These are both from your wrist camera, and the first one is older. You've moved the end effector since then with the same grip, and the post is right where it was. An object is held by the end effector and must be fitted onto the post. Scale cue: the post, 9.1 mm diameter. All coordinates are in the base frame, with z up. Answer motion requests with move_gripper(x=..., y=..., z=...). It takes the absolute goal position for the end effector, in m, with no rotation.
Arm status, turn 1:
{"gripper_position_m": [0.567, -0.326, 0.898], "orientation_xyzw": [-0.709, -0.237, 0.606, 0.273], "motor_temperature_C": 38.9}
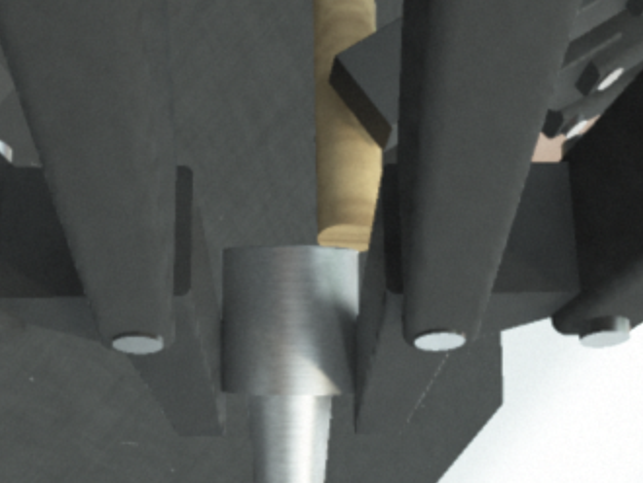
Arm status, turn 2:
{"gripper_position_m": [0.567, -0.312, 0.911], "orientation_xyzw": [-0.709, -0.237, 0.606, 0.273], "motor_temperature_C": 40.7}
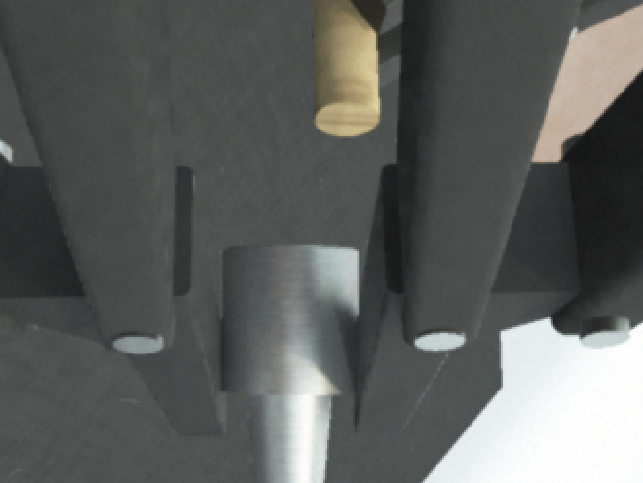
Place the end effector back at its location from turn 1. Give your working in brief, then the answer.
Now at [0.567, -0.312, 0.911]
Move by [0.000, -0.014, -0.013]
x: 0.567 + 0.000 = 0.567
y: -0.312 - 0.014 = -0.326
z: 0.911 - 0.013 = 0.898
Final answer: move_gripper(x=0.567, y=-0.326, z=0.898)
